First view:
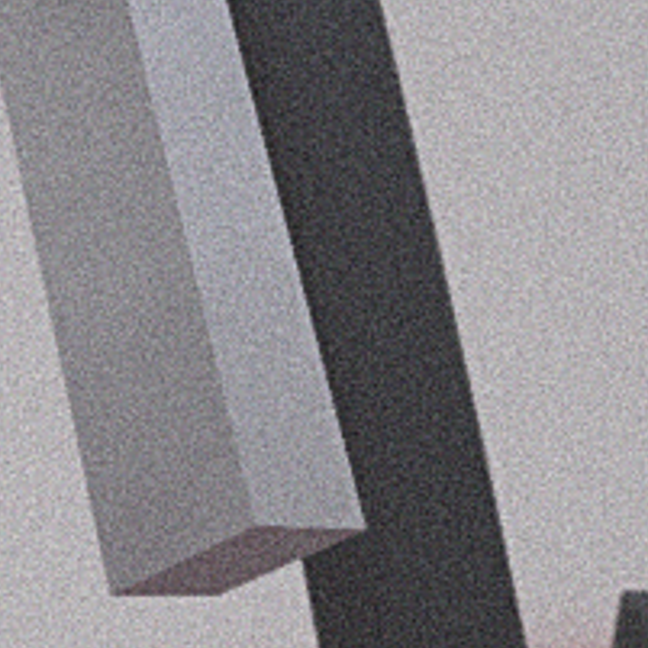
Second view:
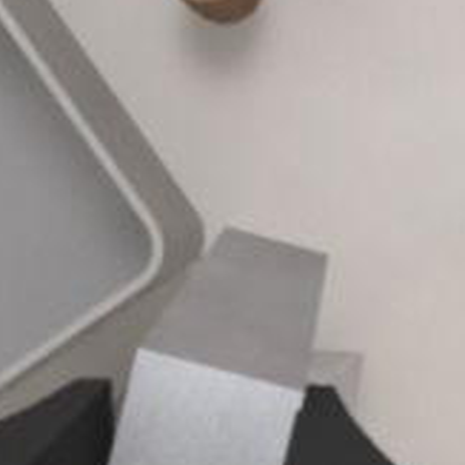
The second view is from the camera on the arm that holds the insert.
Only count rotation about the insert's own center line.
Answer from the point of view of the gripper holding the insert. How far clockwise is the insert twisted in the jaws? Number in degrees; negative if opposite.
14
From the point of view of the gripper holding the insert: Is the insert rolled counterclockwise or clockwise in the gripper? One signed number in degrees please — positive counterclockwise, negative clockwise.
-14
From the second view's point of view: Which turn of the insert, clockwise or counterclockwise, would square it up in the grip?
counterclockwise
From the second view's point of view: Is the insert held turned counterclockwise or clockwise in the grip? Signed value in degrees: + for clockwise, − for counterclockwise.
14
